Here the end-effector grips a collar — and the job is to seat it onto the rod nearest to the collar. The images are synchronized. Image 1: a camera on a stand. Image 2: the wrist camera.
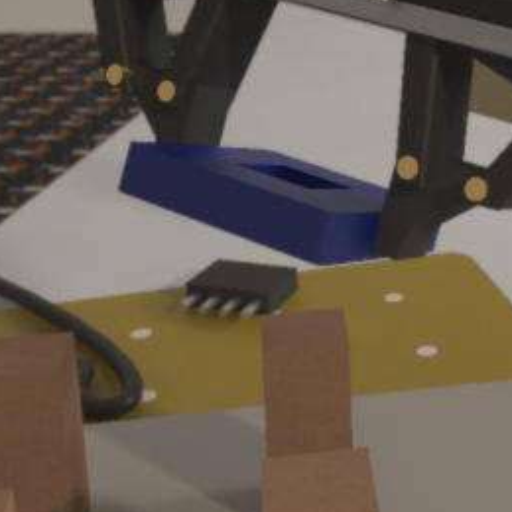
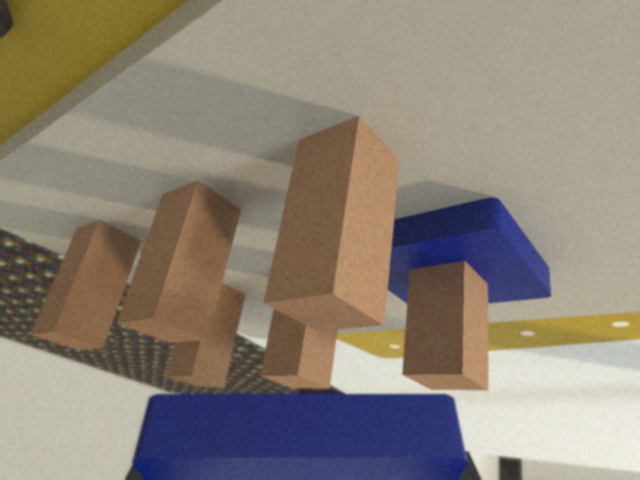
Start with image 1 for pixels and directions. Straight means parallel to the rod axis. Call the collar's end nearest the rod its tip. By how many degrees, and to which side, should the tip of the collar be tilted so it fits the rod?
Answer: 17° to the right
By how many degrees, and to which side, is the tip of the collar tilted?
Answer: 17° to the left
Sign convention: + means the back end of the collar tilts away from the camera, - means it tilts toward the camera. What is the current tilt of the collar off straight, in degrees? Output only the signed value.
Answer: +9
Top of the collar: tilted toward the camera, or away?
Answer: Away
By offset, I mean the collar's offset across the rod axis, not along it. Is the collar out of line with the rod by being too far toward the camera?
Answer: Yes
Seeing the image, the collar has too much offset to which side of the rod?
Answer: The left
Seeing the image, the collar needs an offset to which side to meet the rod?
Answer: The right
